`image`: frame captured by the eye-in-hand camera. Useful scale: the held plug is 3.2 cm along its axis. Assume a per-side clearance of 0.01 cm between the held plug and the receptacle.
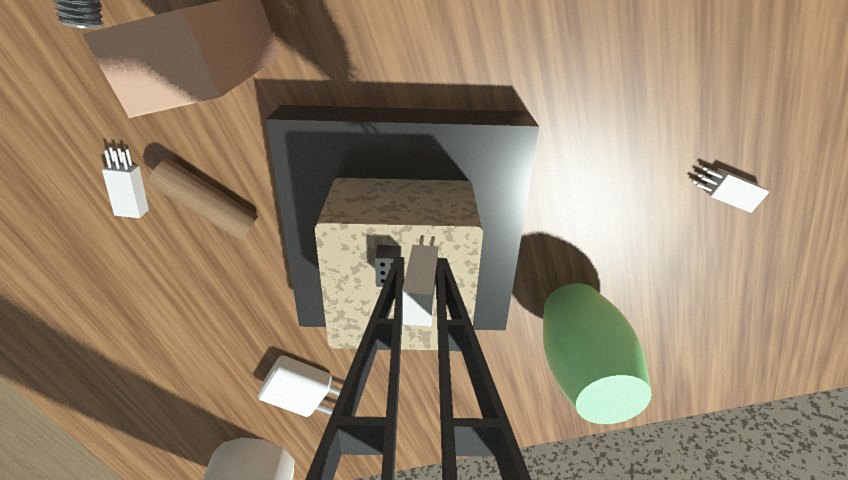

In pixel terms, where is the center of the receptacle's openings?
(387, 273)
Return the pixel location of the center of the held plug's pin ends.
(427, 246)
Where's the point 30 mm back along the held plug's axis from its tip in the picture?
(417, 305)
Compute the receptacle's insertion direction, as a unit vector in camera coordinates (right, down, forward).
[0.00, -0.53, 0.85]
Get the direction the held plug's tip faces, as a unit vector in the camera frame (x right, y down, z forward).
[0.10, -0.52, 0.85]
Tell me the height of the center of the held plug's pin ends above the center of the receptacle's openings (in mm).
2.5 mm
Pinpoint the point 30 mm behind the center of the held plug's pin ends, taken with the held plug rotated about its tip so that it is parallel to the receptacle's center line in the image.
(428, 306)
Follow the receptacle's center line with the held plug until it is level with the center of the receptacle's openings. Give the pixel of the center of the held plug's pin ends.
(427, 242)
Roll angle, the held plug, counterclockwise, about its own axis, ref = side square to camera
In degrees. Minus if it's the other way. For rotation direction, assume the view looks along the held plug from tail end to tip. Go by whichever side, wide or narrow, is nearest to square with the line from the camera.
+6
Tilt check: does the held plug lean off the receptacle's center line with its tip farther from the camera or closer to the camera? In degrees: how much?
0°
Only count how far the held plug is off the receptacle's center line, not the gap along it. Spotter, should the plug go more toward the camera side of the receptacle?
No
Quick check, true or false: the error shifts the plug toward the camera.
True
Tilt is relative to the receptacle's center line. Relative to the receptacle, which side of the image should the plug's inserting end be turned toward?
Left
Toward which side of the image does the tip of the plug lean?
Right
